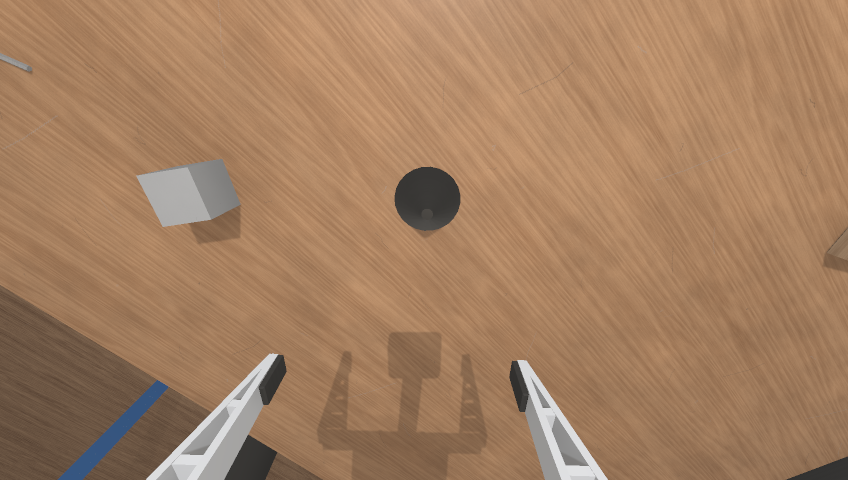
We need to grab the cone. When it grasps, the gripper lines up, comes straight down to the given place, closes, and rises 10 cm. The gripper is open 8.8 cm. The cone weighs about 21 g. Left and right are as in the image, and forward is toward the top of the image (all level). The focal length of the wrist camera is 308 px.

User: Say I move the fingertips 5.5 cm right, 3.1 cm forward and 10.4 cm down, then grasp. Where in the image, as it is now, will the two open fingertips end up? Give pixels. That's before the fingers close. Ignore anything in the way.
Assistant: [427, 207] and [561, 210]

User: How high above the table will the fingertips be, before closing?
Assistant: 2.4 cm

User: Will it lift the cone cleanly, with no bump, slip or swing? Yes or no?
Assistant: No

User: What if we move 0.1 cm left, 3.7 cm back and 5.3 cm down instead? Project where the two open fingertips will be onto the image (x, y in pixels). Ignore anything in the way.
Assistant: [332, 342] and [479, 346]

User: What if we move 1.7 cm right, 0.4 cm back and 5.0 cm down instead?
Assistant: [357, 298] and [518, 302]

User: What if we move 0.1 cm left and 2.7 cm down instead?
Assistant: [308, 318] and [494, 323]

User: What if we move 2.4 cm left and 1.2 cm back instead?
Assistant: [233, 384] and [448, 390]

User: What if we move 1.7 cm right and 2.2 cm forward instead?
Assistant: [320, 317] and [562, 323]

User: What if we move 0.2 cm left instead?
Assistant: [279, 362] and [504, 368]

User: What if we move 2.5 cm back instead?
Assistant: [295, 406] and [503, 412]
